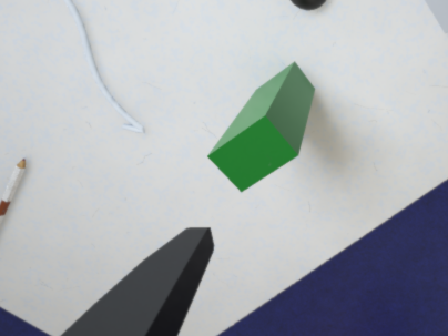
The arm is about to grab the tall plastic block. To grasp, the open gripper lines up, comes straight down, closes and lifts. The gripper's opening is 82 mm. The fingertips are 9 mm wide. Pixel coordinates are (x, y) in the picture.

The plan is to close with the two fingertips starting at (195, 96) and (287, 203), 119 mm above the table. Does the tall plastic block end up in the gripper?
Yes
